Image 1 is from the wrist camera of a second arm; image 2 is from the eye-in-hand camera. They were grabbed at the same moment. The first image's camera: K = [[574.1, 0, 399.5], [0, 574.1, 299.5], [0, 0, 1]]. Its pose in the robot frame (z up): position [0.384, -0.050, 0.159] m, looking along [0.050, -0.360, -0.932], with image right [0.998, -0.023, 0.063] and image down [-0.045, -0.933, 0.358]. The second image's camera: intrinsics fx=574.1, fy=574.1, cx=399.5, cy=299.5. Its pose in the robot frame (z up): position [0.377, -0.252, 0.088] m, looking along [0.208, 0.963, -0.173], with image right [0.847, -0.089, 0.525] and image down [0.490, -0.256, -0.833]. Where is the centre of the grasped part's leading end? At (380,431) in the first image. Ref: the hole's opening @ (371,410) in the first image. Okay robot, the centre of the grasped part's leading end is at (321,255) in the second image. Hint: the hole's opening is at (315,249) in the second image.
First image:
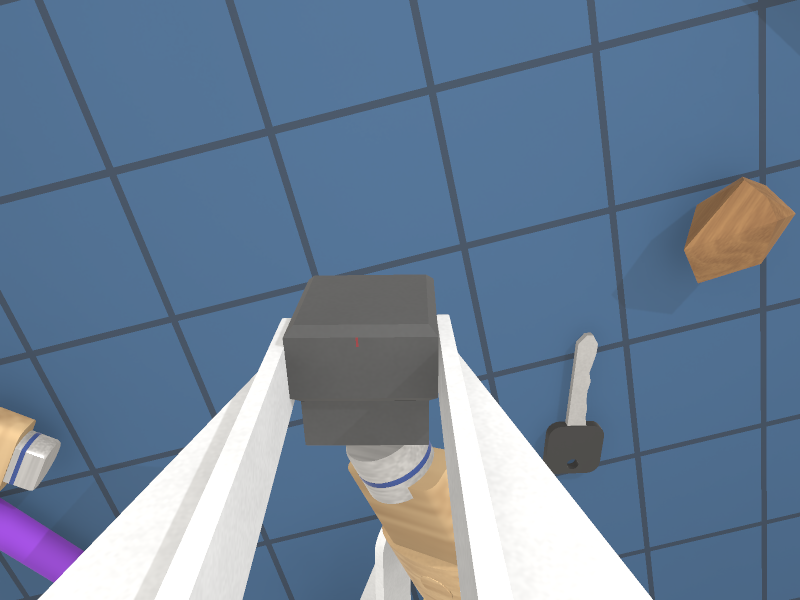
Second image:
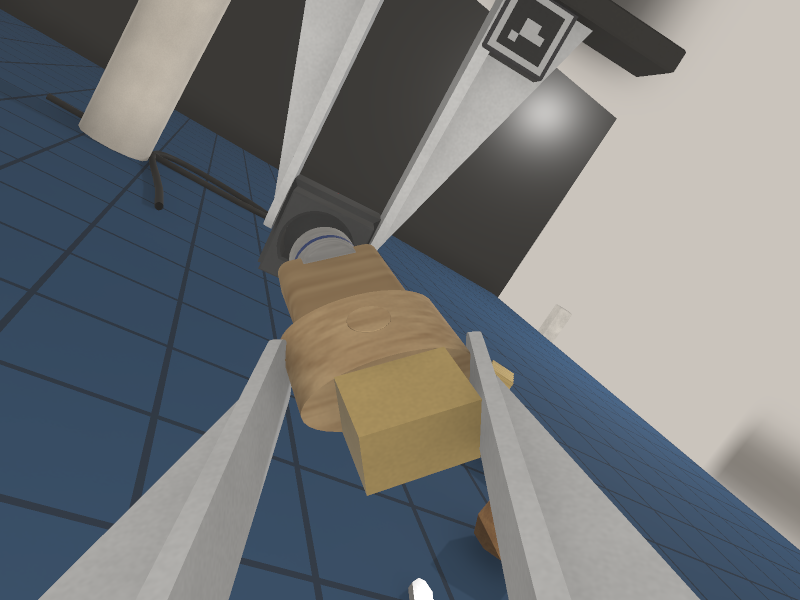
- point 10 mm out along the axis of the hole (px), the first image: (373,452)
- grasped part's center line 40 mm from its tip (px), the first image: (450,556)
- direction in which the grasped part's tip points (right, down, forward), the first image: [-0.38, -0.81, -0.44]
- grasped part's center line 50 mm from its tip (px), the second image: (388,382)
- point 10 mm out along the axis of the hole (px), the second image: (312,258)
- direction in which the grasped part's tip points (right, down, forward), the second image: [-0.34, -0.50, 0.80]
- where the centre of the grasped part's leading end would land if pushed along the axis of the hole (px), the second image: (322,251)
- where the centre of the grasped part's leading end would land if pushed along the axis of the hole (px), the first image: (380,411)

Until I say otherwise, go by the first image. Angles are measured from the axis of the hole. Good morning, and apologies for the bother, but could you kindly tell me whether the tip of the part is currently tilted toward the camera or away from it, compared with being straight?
Toward

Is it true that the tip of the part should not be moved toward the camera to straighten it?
Yes

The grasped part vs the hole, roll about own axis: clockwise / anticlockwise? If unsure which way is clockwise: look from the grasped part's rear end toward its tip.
anticlockwise

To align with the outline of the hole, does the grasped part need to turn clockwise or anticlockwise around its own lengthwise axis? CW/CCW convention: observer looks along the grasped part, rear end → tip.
clockwise

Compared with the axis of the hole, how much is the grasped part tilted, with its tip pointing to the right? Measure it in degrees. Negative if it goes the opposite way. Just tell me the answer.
-22

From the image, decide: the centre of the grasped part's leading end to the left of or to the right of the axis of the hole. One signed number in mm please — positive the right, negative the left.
2

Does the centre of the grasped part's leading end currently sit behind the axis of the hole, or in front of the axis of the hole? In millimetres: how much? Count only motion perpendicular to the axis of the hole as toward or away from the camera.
0 mm

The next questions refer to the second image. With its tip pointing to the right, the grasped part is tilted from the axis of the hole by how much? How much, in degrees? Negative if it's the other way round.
-16

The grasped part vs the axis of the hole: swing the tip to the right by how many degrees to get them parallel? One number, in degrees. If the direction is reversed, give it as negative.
16
